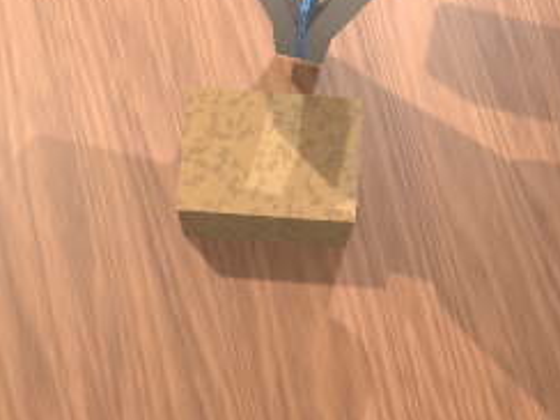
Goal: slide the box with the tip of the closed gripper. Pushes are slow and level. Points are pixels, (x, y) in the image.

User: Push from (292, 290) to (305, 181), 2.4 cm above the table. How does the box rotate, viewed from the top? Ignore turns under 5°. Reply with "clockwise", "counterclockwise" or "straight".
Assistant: counterclockwise
